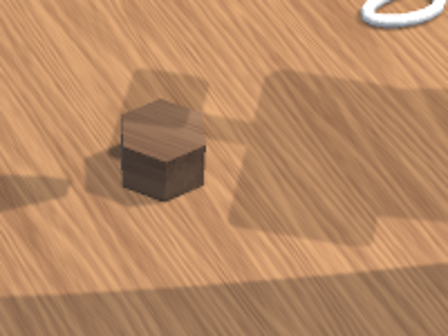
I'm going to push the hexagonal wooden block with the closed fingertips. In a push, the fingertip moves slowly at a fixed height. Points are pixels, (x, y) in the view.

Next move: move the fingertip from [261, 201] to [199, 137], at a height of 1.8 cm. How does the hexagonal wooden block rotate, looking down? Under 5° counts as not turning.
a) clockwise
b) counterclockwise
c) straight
b
